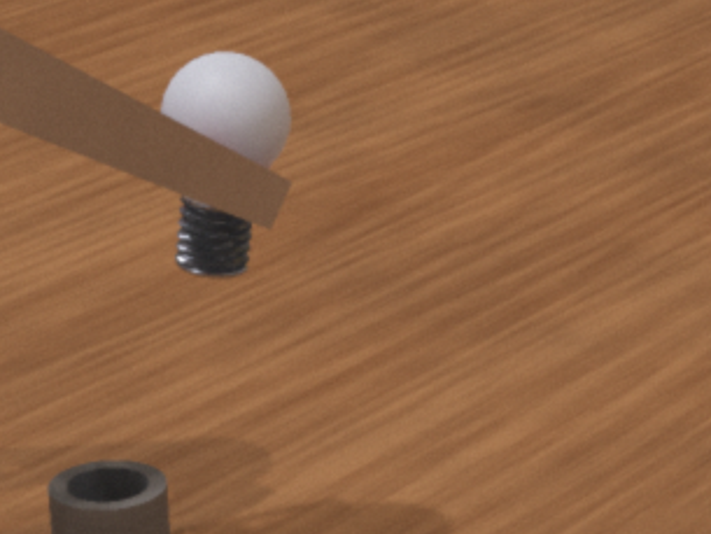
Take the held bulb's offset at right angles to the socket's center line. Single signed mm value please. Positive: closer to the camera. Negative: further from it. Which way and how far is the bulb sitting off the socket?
-10

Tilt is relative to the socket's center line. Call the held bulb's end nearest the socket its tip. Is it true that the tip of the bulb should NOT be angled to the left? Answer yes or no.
yes

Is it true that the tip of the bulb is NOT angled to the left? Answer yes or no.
no

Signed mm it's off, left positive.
-18 mm

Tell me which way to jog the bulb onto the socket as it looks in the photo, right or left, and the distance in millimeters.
Left, 18 millimeters
